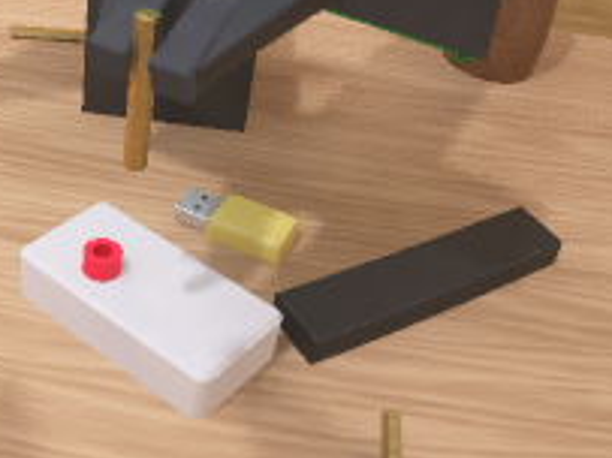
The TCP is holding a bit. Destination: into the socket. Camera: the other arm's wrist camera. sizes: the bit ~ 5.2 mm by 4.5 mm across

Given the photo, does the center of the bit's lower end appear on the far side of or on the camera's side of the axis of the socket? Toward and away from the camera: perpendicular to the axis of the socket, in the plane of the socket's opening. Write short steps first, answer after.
Tip at (134, 166), socket at (103, 250)
Gap along the axis ≈ 40.8 mm
Pushed straight in, it lands at (121, 304)
Its miss has a component of 51.6 px towards the camera
Scale that way ≈ 2.74 px/mm
Offset = 51.6 / 2.74 = 18.8 mm
Answer: camera's side

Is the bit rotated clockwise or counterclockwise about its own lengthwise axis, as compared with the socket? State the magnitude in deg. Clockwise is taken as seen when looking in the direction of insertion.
Can't tell exactly from this view: probably between 11 deg clockwise and 41 deg counterclockwise. I'd look again from closer, or from another side.

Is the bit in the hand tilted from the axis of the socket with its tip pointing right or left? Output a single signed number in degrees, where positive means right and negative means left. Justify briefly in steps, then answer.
Tip at (134, 166)
30 mm back along its center line: (145, 42)
If it were straight, that would be at (145, 42)
The difference has a component of 0.1 px right
At about 5.12 px/mm, that's 0.1 / 5.12 = 0.0 mm
Its upper end leans asin(0.0 / 30) = 0° that way
Answer: 0
